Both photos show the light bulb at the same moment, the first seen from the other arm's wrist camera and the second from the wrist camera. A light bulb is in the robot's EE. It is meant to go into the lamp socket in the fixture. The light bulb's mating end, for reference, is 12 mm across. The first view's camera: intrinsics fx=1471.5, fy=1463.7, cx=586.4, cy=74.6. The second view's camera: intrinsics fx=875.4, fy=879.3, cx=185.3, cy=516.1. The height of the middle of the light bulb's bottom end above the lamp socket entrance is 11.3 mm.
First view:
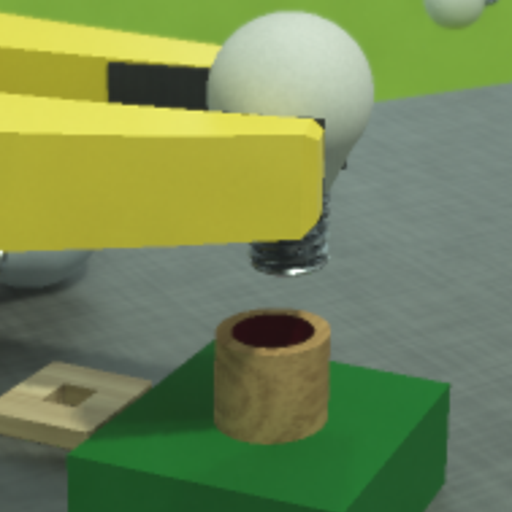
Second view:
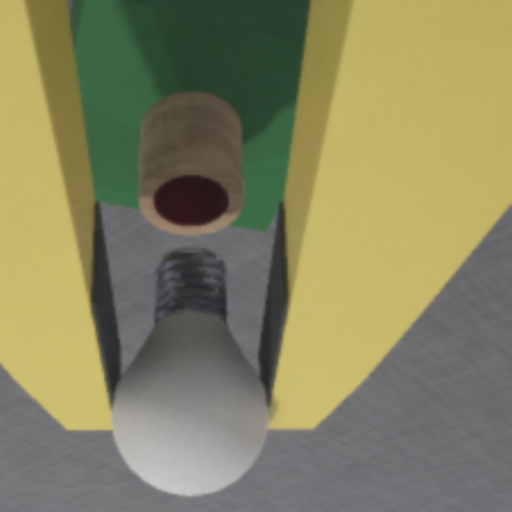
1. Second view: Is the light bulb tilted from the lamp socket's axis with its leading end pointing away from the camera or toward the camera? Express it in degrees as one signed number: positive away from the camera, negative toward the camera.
0
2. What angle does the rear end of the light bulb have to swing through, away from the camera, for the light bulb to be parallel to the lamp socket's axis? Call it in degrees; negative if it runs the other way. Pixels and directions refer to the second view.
0
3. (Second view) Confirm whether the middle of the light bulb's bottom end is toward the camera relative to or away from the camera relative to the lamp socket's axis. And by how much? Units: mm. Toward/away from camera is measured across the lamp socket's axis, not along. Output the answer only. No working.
Away, 2.0 mm
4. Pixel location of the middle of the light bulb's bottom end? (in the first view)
(288, 262)
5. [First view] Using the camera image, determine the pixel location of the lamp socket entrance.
(273, 330)
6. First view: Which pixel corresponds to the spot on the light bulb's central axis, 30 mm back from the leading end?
(291, 68)
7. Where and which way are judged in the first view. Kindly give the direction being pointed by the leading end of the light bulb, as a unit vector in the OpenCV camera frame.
[-0.07, 0.96, 0.26]
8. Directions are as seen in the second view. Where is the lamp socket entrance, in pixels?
(191, 201)
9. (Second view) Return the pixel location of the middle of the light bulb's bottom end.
(191, 268)
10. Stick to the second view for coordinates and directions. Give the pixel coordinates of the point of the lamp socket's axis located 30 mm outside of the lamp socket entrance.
(191, 365)
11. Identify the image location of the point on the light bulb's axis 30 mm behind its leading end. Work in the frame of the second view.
(189, 439)
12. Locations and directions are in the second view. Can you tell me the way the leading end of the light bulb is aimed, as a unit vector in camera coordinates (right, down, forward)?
[0.01, -0.94, 0.34]
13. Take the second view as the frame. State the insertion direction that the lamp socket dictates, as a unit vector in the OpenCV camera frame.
[0.00, -0.94, 0.34]
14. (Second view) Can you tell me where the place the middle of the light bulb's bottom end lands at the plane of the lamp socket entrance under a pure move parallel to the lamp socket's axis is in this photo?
(191, 210)
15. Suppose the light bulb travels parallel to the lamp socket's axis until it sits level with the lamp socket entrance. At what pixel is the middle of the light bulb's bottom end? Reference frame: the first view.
(286, 331)
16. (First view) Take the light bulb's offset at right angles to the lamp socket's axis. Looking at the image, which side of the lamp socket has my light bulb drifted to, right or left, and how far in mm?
Right, 2.0 mm
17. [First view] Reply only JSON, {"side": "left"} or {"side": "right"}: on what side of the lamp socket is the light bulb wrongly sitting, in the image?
{"side": "right"}
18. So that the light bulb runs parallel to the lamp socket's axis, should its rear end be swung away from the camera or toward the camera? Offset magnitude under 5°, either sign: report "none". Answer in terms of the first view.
none
